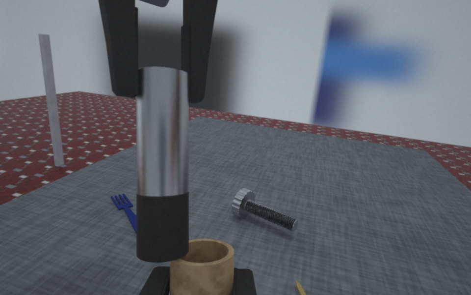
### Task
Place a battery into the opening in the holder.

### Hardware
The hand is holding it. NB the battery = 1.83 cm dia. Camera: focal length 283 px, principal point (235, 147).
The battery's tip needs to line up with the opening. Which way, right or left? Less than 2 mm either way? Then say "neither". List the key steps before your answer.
Leading end at (163, 252), opening at (202, 250)
Gap along the axis ≈ 0.6 mm
Pushed straight in, it lands at (163, 254)
Its miss has a component of 39.2 px left
Scale that way ≈ 2.76 px/mm
Offset = 39.2 / 2.76 = 14.2 mm
Answer: Right
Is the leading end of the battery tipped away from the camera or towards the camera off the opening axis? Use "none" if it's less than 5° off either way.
none
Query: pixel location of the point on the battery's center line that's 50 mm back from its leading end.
(162, 114)
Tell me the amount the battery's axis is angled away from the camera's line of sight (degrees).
70°
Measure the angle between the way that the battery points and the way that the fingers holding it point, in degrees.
0°
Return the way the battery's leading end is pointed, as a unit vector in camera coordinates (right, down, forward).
[0.00, 1.00, 0.01]
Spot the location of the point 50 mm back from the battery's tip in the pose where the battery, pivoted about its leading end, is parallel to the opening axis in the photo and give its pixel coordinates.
(163, 113)
